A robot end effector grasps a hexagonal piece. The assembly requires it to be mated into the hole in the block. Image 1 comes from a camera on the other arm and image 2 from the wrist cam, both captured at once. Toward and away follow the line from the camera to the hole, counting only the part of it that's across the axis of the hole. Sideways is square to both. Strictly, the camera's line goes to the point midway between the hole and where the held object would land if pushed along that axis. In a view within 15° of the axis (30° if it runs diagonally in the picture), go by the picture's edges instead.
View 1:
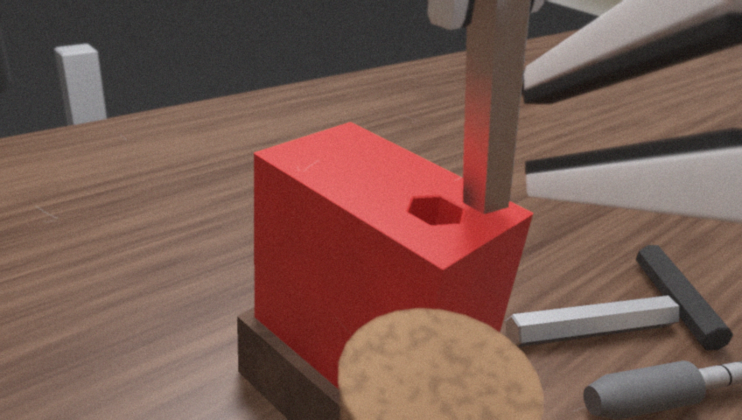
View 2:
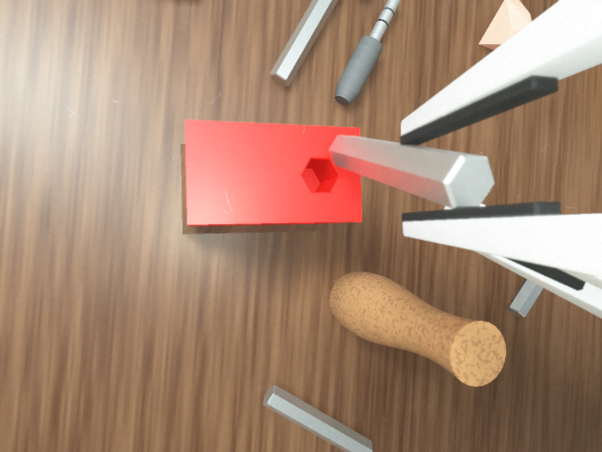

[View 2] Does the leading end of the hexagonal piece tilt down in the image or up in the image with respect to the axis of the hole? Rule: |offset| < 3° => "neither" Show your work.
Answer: Leading end at (343, 150)
50 mm back along its center line: (431, 173)
If it were straight, that would be at (431, 102)
The difference has a component of 63.7 px down in the image
At about 4.87 px/mm, that's 63.7 / 4.87 = 13.1 mm
Its back end leans asin(13.1 / 50) = 15° that way, so its leading end points up in the image
=> up

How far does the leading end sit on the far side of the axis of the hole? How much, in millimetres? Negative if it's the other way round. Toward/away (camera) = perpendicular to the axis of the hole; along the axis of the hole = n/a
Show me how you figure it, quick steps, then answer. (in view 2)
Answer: View 2: leading end at (343, 150), hole at (320, 175)
View 1: leading end at (486, 198), hole at (436, 209)
Let g be the gap along the axis, d the offset away from view 2's camera, and s the offset downward in view 2
s ≈ -3.9 mm
In view 2 it looks 10.0 mm out along the axis: 0.33 g + 0.94 d + 0.04 s = 10.0
In view 1 it looks 4.2 mm out along the axis: 0.86 g - 0.07 d - 0.5 s = 4.2
Solving: g = 3.4 mm, d = 9.6 mm
=> 9.6
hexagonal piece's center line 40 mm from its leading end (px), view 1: (498, 22)
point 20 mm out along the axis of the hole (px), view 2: (342, 165)
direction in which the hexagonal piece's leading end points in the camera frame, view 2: [-0.27, -0.28, 0.92]
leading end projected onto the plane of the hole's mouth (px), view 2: (340, 152)
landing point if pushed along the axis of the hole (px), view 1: (483, 211)

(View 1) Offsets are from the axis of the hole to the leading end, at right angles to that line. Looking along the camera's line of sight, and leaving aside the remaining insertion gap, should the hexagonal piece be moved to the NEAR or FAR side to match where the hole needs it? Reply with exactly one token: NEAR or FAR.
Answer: NEAR

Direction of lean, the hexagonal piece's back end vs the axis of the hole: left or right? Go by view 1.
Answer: left
